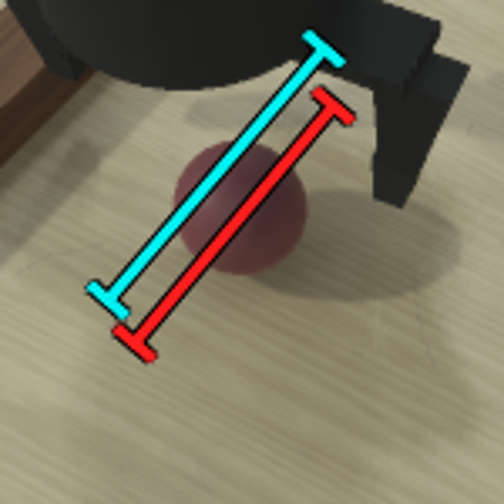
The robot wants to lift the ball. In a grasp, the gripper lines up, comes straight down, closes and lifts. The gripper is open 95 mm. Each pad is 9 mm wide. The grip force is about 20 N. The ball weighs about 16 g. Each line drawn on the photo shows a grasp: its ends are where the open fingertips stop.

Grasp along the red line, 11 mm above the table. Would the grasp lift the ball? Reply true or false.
true
